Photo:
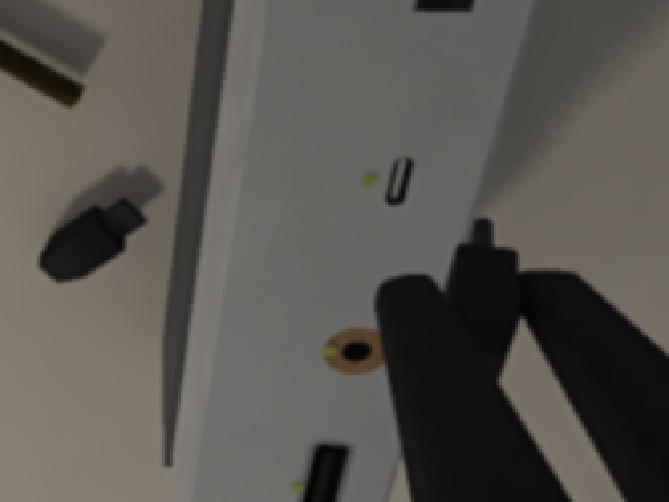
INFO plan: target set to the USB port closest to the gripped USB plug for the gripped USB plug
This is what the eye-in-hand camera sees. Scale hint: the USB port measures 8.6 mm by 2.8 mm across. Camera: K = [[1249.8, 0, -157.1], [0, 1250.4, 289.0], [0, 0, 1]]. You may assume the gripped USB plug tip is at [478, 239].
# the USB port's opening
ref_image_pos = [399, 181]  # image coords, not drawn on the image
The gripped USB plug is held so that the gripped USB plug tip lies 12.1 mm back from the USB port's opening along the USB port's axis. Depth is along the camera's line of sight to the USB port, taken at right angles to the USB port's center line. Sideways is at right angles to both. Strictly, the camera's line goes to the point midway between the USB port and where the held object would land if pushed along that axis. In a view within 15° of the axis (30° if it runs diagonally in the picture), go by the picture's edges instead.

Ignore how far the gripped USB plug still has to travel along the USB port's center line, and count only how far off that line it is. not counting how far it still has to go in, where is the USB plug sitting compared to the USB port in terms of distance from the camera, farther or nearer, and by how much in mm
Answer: farther, 4.3 mm

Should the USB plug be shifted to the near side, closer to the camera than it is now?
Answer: Yes
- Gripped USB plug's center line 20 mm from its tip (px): [480, 341]

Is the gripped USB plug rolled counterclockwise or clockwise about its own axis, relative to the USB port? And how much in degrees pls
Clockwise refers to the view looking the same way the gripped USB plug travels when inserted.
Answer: Counterclockwise, 1.8 degrees

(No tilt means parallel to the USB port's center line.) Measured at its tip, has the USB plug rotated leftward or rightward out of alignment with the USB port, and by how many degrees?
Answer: Rightward, 9.8°

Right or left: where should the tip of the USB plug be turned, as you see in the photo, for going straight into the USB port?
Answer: left
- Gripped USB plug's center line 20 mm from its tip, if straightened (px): [509, 335]

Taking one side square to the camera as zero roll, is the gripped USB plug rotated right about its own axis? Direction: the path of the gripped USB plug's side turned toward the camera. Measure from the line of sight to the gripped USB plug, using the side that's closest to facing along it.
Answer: Yes

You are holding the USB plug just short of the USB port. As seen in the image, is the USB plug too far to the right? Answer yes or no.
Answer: Yes

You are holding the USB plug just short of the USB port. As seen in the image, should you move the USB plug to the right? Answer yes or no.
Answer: No
